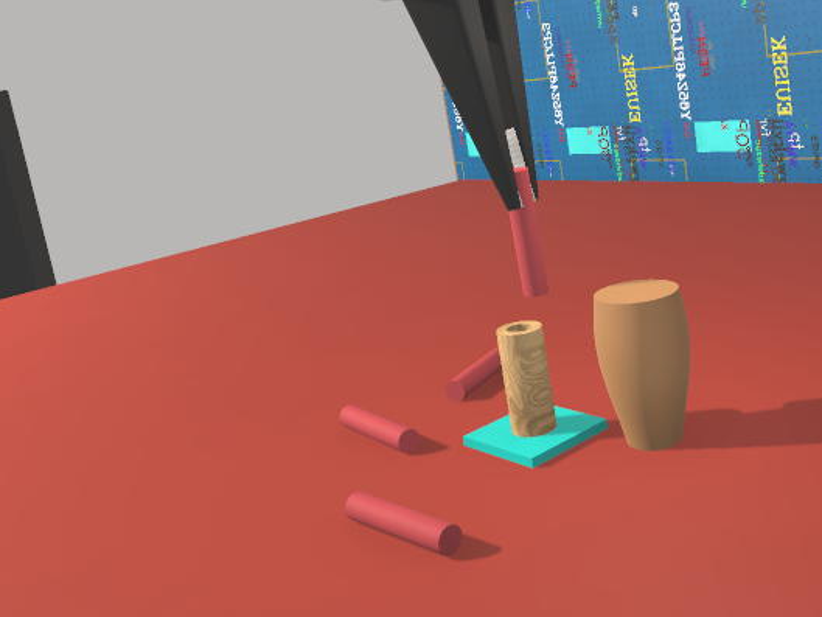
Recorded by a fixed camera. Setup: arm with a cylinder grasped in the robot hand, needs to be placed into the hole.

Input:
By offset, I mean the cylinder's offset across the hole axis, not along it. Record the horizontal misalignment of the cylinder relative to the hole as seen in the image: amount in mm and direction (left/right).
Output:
11 mm right
